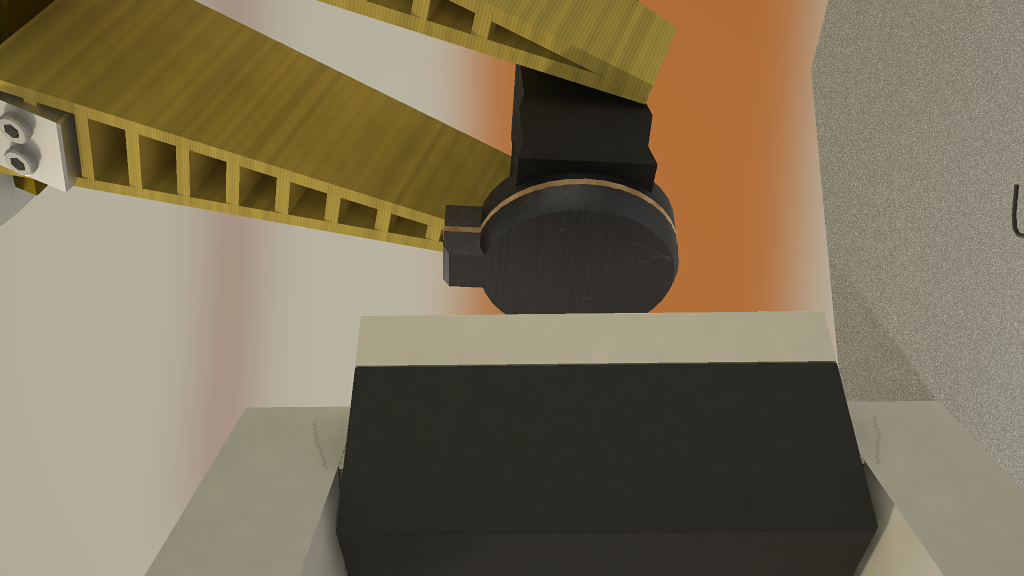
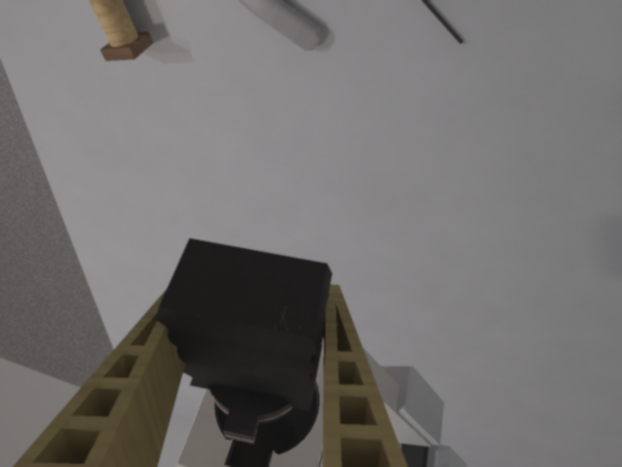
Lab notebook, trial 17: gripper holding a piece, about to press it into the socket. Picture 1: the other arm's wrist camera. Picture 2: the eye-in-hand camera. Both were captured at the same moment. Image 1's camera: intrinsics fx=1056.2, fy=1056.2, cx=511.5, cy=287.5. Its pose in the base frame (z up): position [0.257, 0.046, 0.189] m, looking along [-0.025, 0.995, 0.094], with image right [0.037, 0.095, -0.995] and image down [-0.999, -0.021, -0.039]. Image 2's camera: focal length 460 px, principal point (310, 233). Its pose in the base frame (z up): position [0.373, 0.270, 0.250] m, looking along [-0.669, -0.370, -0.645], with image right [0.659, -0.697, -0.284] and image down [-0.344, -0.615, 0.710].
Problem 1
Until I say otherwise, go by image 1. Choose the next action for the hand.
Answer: Turn the piece 3.7° clockwise, as seen from its tail end. Then slide it straight in.
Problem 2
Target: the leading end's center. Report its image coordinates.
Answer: (577, 276)
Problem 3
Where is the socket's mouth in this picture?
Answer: (584, 416)
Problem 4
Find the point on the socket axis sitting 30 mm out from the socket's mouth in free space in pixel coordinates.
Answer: (575, 250)
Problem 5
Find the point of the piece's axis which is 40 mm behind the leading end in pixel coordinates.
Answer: (571, 96)
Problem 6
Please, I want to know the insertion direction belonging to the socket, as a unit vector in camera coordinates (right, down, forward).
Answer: [0.00, 0.76, -0.65]
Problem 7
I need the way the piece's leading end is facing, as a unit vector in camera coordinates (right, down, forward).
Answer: [-0.02, 0.78, -0.62]
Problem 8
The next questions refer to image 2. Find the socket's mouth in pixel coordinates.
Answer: (267, 399)
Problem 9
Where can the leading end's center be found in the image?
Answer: (259, 373)
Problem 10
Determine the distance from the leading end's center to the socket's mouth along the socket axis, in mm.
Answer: 25 mm
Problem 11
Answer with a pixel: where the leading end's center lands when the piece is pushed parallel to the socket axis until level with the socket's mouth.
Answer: (265, 398)
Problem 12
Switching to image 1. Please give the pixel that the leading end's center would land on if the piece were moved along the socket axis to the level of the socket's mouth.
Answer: (585, 419)
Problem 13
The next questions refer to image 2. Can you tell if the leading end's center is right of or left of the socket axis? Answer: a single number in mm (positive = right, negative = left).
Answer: 0
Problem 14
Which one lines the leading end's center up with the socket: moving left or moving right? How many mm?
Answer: 0 mm
